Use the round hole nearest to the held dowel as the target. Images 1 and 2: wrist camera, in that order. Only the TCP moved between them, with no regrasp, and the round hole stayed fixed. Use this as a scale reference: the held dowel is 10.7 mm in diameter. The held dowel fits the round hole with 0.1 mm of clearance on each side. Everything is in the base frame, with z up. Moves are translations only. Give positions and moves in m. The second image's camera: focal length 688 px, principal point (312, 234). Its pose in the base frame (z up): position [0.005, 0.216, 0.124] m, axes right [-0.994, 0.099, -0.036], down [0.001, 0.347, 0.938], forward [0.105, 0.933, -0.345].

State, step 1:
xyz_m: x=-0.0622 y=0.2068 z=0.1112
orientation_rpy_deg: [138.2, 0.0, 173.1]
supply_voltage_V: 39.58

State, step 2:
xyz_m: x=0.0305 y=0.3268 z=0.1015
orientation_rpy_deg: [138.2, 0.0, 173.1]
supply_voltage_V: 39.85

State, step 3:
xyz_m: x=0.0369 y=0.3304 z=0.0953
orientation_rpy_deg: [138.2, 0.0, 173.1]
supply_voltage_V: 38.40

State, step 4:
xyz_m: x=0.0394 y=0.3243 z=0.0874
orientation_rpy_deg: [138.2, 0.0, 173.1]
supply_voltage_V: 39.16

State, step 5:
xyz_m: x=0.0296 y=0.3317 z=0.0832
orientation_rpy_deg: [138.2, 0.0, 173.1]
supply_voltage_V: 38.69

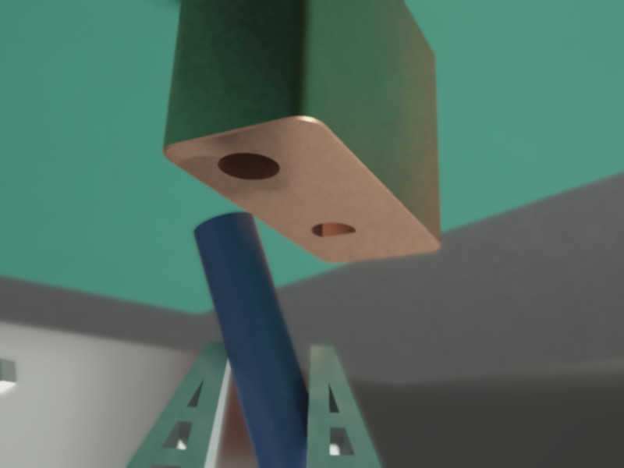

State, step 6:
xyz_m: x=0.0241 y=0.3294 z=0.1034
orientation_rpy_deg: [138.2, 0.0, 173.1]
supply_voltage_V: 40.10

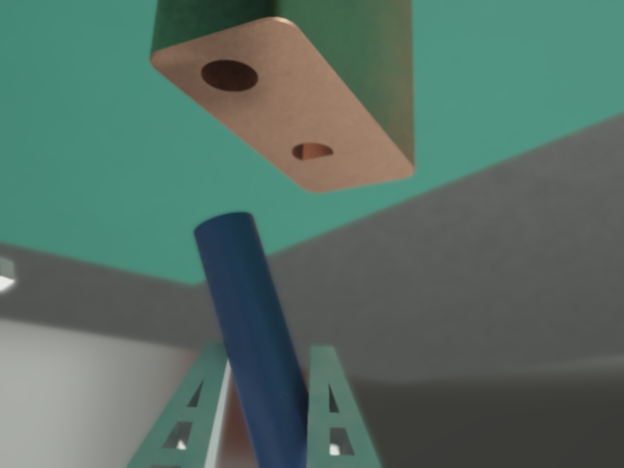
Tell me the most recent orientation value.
[138.2, 0.0, 173.1]

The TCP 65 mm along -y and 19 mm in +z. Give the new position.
x=0.0241 y=0.2644 z=0.1224
